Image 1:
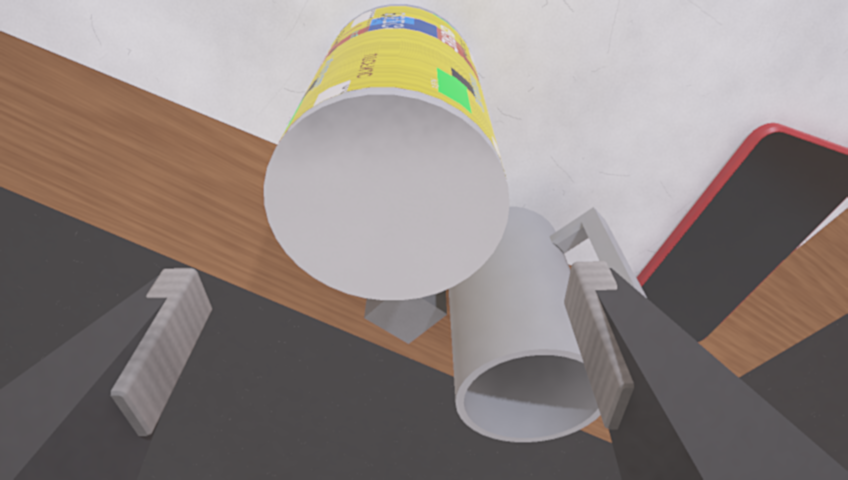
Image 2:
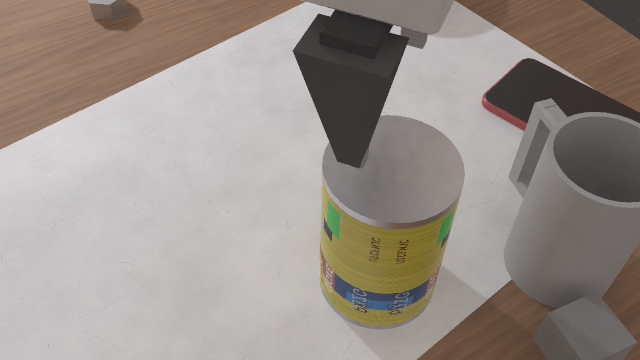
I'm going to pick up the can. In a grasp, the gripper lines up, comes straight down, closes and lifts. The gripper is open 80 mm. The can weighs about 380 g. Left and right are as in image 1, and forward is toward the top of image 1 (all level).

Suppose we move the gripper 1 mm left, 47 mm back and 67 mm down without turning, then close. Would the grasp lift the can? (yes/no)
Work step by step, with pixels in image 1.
Open fingertips: (297, 259) and (502, 255)
Their height above the table: 86 mm
Way in: clear.
The fingers overlap it by 24 mm from their tips.
They meet a corner or a slope.
That's too steep for friction to hold.
Answer: no
